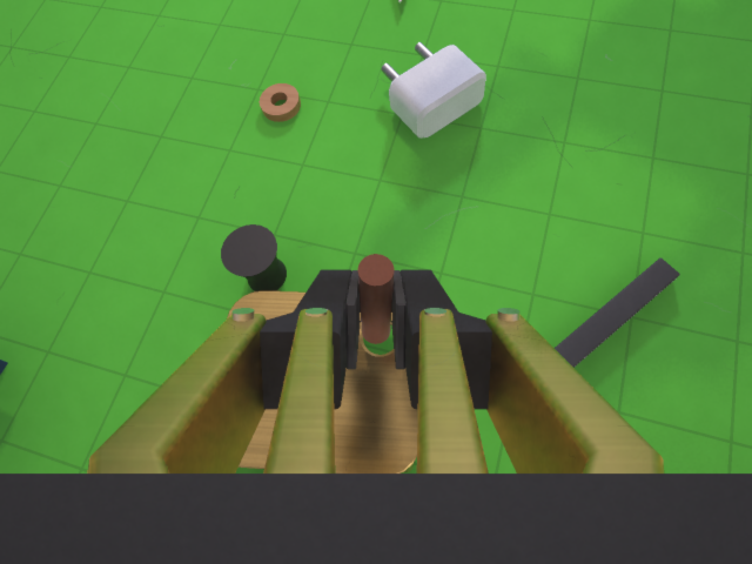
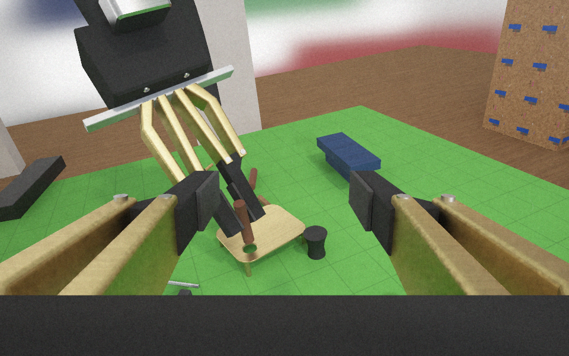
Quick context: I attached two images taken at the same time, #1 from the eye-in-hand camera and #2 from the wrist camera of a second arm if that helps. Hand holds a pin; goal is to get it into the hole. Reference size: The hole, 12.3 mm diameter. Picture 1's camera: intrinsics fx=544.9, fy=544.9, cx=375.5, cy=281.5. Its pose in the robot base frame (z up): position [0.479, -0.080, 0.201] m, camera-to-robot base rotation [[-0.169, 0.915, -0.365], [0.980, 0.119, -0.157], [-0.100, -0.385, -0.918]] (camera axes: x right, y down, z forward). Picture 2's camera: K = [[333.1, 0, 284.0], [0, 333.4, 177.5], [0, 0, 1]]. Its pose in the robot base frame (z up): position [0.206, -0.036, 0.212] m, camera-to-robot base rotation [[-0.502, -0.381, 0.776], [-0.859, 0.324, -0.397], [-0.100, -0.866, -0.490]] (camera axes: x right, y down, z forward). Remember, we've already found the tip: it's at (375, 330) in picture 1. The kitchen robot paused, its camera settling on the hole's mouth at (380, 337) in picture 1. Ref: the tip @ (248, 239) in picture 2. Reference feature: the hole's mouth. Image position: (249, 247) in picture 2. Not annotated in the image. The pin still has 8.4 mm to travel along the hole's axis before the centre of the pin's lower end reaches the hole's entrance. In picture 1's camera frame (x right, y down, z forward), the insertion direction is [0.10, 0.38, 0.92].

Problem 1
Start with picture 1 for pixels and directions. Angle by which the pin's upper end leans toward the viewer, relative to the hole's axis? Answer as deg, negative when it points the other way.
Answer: -3
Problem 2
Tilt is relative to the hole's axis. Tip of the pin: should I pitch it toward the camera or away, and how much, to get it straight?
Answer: Away, 3°
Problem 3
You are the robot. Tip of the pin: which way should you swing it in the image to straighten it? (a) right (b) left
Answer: a
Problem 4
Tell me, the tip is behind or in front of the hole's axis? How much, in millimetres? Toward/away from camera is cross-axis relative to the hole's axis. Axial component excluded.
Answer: 0 mm
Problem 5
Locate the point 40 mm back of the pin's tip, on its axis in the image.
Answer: (375, 274)
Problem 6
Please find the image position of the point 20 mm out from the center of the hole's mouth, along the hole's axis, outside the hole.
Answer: (374, 318)
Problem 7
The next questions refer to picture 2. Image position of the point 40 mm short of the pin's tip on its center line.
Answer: (239, 205)
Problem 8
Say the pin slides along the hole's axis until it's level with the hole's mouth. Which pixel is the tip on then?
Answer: (250, 247)
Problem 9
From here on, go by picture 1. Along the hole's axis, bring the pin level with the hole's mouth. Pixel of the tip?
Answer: (378, 337)
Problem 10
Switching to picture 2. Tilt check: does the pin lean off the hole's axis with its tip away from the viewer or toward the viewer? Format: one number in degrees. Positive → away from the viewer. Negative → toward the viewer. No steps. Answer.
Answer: 7
